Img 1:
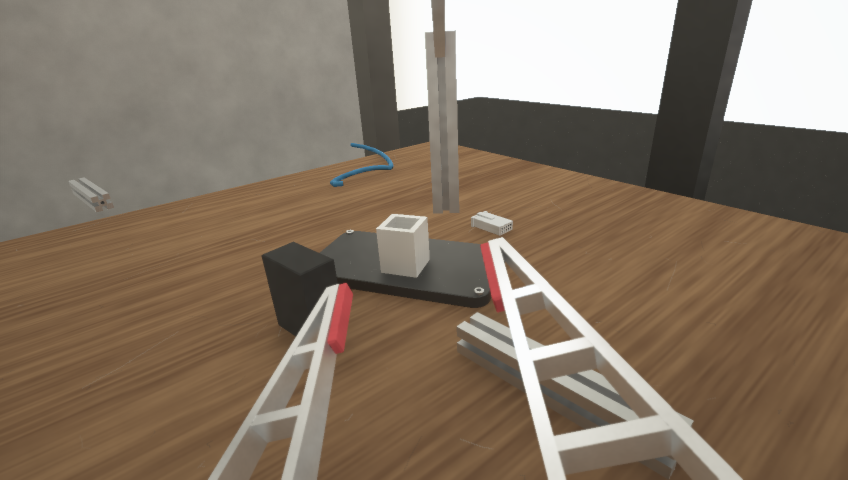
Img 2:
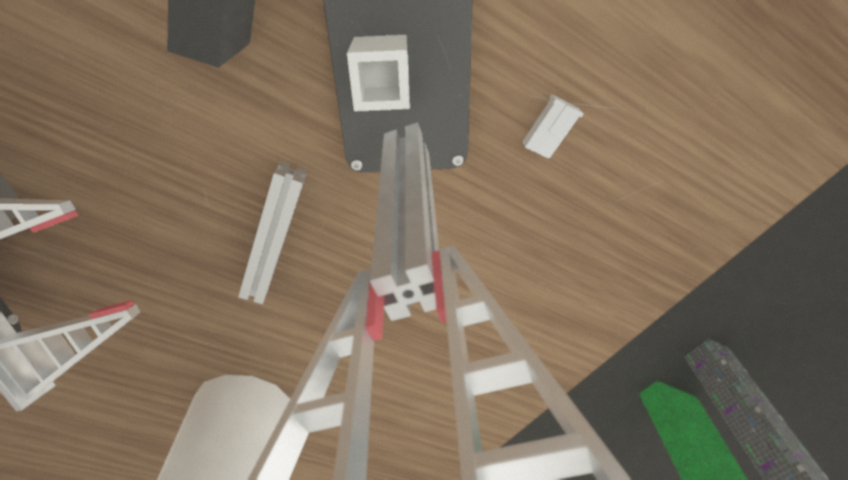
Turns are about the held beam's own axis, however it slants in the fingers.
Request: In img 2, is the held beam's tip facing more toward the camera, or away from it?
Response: away
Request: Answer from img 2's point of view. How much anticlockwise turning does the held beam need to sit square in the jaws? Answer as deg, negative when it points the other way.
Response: 0
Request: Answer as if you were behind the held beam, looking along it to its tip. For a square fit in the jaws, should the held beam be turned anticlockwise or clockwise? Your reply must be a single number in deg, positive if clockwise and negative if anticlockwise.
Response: 0
